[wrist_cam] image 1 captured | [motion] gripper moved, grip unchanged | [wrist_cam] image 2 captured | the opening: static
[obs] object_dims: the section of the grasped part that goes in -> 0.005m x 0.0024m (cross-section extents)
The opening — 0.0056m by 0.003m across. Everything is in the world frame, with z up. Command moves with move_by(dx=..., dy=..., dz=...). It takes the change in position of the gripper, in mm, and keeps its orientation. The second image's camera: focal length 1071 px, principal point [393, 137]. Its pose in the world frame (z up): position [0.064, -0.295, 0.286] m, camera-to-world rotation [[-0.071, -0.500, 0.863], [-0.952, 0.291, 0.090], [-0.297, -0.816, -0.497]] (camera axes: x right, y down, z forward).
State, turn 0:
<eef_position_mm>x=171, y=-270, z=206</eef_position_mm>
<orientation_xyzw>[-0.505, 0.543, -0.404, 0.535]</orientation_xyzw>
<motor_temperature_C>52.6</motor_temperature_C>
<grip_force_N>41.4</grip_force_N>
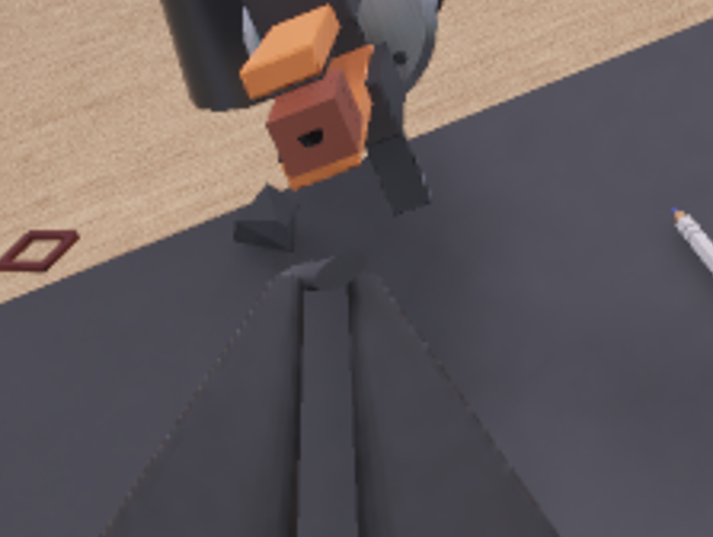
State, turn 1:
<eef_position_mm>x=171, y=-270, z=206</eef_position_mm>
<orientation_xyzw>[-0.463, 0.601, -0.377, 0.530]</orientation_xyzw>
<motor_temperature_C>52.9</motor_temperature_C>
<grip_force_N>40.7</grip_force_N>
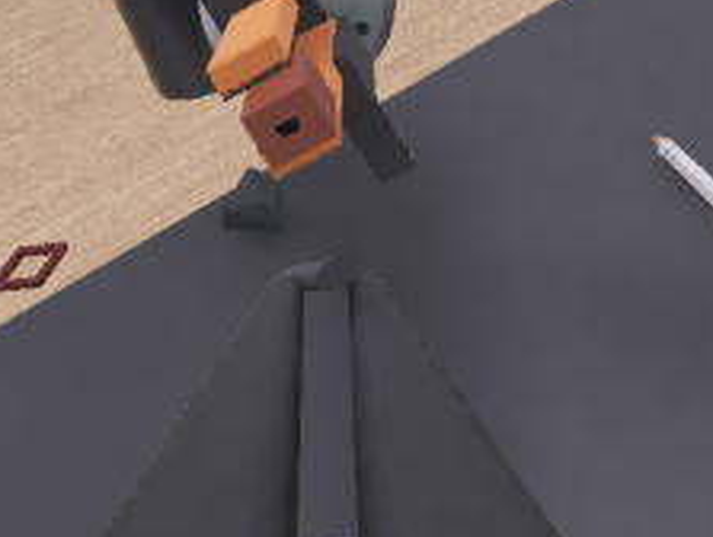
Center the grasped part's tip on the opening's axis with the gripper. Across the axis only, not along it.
move_by(dx=0, dy=2, dz=-1)
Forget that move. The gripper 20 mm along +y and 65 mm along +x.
move_by(dx=65, dy=20, dz=0)
